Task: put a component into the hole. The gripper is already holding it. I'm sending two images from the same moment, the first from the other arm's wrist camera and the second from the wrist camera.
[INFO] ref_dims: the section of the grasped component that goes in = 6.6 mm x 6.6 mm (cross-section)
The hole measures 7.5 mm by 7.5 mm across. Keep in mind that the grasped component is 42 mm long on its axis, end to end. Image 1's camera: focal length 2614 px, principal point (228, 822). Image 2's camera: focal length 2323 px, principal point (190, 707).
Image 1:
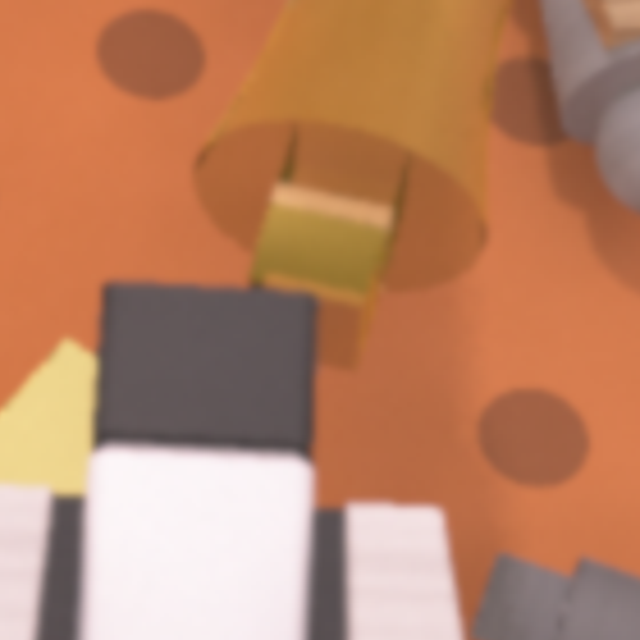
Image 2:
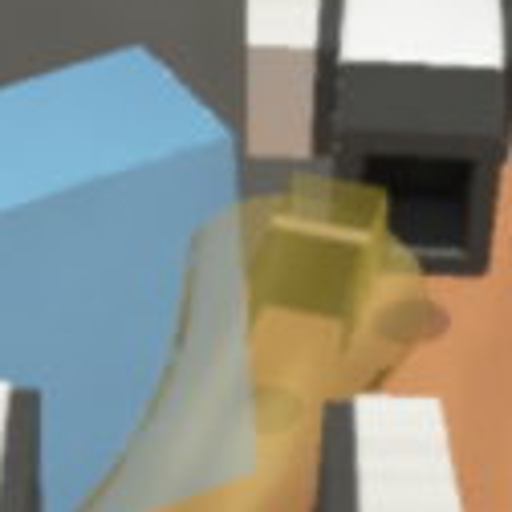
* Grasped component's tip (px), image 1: (302, 327)
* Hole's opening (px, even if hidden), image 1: (207, 346)
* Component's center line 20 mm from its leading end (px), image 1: (385, 53)
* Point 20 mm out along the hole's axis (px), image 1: (222, 53)
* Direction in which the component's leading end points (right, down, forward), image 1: [-0.25, 0.88, -0.40]
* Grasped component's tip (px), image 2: (338, 219)
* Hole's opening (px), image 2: (413, 205)
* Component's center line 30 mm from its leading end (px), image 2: (216, 494)
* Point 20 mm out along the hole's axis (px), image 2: (410, 381)
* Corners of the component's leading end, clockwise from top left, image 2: (295, 170), (388, 188), (379, 267), (289, 249)
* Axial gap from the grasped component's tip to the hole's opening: 0.18 cm
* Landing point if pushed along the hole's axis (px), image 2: (338, 205)
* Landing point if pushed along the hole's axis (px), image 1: (301, 354)

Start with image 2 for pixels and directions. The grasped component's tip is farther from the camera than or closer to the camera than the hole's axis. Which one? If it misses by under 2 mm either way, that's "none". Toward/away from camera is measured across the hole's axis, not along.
none

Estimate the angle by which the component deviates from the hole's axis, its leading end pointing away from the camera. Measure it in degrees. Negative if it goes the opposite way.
-1

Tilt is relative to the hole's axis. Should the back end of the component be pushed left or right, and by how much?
Right, 12°

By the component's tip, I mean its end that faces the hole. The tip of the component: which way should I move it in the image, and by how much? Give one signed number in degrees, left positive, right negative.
12°

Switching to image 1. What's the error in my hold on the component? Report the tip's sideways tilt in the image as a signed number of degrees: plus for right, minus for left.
-12°

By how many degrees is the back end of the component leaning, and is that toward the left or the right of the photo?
12°, toward the right.
